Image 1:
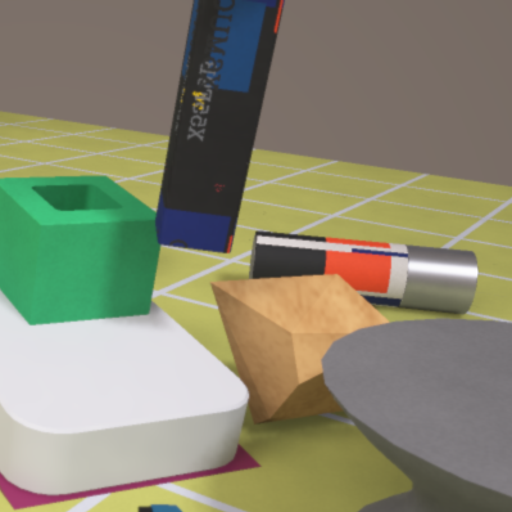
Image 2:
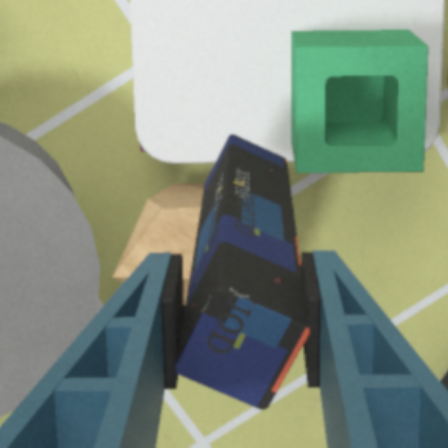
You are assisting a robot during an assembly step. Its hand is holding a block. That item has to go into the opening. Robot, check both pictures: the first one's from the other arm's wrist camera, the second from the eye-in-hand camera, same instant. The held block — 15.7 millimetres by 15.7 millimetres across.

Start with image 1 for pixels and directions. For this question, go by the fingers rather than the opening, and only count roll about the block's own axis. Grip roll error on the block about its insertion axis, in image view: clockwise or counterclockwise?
clockwise
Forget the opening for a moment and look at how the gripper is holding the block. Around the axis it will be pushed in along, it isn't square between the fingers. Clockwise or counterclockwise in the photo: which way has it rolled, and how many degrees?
clockwise, 26 degrees
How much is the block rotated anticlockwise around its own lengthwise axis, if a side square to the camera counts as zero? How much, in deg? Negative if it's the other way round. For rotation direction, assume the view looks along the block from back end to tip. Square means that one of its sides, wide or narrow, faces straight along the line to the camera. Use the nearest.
8
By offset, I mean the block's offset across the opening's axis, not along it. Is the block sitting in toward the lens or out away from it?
in
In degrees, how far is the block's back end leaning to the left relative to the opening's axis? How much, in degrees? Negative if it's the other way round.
0
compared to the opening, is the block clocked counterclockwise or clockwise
clockwise
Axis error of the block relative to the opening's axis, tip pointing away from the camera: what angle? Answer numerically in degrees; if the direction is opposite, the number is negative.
0
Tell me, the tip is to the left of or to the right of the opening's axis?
Right
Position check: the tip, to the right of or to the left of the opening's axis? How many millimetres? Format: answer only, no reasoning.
Right, 27.2 mm
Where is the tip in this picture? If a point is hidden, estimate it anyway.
[191, 236]
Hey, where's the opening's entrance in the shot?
[76, 197]
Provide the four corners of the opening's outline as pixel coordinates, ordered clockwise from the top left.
[29, 186], [93, 184], [125, 208], [57, 211]
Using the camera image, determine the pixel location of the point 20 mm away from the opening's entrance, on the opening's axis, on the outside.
[87, 113]
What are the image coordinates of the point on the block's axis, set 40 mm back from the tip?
[227, 50]
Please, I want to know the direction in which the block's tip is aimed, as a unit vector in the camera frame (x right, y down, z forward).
[-0.11, 0.90, 0.42]
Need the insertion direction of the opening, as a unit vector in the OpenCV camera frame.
[-0.11, 0.90, 0.43]
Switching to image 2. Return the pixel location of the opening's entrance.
[361, 111]
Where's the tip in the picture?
[245, 173]
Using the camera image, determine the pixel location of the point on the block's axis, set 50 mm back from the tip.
[243, 266]
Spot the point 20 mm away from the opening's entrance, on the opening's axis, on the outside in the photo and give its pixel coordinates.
[373, 135]
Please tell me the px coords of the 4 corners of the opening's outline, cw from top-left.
[325, 76], [398, 75], [396, 145], [324, 146]
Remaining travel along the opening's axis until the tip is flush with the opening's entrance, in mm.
0.2 mm
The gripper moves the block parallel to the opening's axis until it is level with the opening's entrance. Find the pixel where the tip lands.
[245, 172]
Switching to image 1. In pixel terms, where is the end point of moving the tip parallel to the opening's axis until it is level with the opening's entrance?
[191, 237]
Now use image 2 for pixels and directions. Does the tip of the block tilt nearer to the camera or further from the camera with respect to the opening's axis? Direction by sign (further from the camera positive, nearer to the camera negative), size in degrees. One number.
0
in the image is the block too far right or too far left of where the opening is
too far left
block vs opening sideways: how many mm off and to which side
30.3 mm, left
